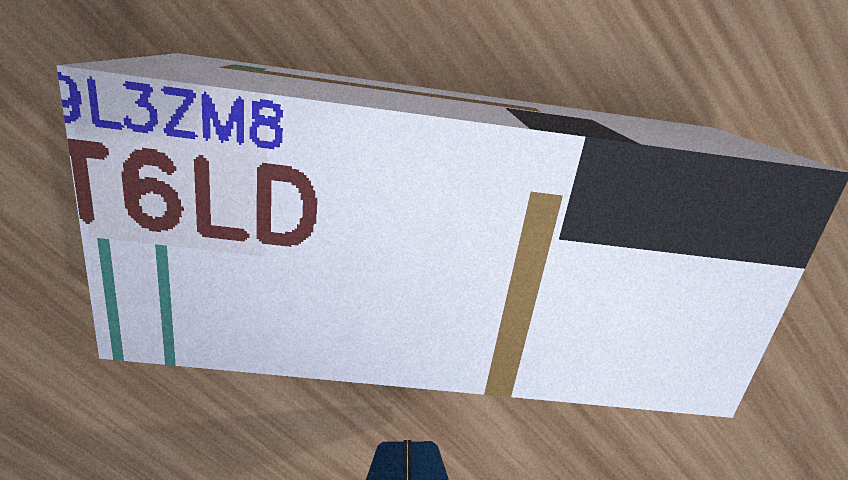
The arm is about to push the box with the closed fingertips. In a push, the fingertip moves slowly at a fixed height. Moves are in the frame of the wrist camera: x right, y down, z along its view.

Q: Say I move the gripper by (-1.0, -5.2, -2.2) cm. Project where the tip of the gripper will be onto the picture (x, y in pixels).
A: (351, 225)

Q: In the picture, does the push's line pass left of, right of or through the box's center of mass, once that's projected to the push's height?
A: Left of it

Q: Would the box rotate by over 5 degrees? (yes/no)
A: yes

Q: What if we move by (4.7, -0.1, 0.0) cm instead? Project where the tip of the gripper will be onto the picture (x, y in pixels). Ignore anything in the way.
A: (607, 442)

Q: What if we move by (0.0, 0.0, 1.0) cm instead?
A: (408, 431)

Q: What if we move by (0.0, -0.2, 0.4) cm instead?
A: (408, 431)
